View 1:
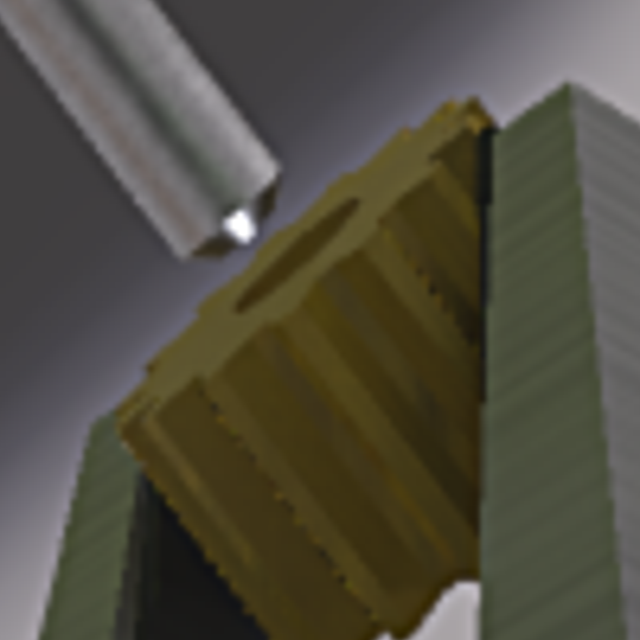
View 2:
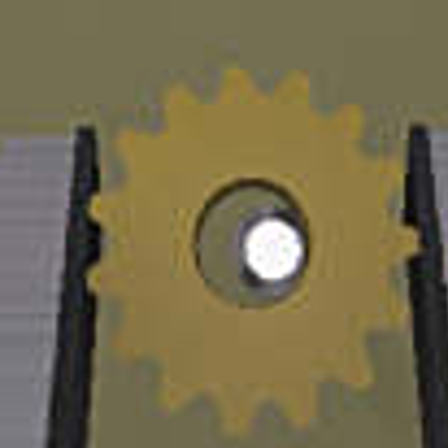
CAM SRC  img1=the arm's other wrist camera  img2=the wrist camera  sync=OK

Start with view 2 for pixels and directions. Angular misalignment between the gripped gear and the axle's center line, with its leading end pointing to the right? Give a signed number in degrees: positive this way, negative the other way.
0
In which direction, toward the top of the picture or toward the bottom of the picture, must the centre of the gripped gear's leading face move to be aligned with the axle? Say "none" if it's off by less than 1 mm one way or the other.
none
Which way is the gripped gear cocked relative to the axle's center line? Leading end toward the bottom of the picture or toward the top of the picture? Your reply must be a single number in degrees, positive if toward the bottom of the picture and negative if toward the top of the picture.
0
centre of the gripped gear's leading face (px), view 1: [296, 255]
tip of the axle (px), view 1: [245, 233]
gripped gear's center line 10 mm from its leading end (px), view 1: [431, 431]
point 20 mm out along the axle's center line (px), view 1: [515, 588]
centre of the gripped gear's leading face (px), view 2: [251, 248]
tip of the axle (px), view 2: [273, 249]
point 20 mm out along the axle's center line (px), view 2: [276, 242]
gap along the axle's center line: 2.2 mm
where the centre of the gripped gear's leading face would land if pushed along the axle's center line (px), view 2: [251, 249]
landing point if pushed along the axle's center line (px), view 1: [267, 216]
